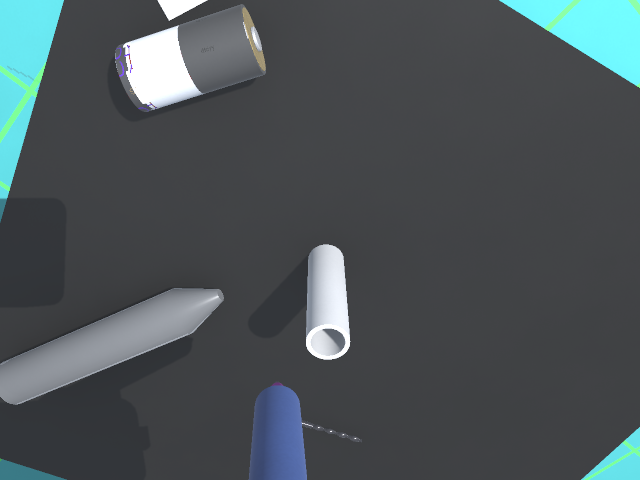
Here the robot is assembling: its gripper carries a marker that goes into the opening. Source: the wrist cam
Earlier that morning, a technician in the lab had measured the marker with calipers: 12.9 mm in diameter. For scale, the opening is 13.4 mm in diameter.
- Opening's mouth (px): [328, 342]
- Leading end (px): [277, 382]
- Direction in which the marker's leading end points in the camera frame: [-0.08, -0.16, 0.98]
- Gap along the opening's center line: 0.038 m
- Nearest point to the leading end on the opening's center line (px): [329, 416]
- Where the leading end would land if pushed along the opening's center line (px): [283, 311]
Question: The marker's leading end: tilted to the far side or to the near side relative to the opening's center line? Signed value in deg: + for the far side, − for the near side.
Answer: 20
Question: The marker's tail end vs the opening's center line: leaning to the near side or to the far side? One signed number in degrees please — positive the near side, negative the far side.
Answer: 20
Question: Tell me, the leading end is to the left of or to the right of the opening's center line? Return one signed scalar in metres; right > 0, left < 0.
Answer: -0.017
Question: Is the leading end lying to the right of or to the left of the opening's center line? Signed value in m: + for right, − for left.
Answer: -0.017
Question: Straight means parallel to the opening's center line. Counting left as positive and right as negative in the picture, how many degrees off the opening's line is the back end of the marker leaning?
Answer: -4°
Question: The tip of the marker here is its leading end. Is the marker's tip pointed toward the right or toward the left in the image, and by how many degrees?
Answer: Toward the left, 4°
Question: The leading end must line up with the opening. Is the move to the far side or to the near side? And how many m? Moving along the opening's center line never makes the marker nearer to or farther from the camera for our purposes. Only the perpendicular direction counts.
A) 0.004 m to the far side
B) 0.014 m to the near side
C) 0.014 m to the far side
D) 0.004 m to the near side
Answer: C
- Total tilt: 20°
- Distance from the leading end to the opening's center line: 0.022 m
